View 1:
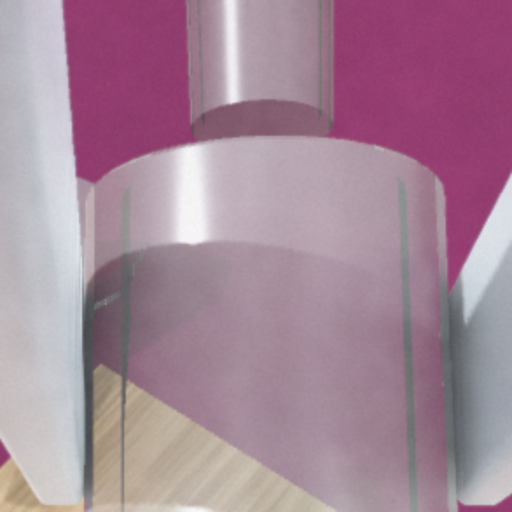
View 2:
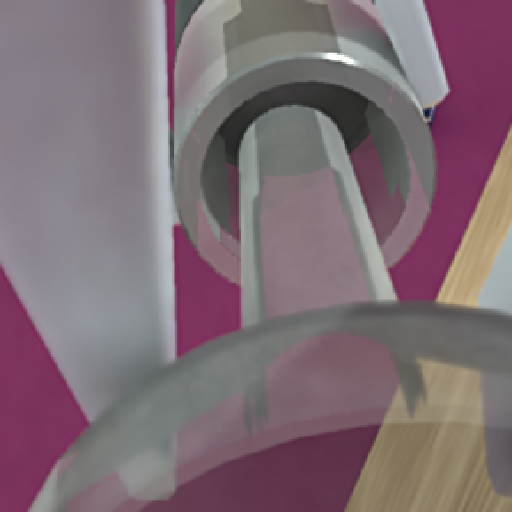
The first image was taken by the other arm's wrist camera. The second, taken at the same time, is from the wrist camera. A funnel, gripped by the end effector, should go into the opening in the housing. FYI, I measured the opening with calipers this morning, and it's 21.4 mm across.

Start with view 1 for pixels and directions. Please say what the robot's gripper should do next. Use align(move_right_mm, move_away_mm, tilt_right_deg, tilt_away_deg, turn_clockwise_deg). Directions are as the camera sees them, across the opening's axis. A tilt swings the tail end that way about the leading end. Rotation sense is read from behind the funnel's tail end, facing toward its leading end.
align(0.0, 4.8, 0, 0, 0)
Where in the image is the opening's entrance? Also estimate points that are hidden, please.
[262, 200]
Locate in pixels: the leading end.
[261, 127]
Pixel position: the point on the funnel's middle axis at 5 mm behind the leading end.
[260, 63]
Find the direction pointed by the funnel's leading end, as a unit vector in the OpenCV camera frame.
[0.00, 0.98, -0.19]
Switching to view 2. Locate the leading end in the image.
[291, 156]
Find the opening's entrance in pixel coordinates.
[305, 184]
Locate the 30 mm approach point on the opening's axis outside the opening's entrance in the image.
[330, 320]
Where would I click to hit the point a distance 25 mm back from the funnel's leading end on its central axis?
[311, 266]
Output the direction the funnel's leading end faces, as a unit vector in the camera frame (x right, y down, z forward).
[-0.01, -0.52, 0.85]
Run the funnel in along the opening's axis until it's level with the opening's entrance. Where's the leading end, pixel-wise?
[289, 141]
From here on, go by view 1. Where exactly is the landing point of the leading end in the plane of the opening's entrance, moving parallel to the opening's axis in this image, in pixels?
[262, 178]
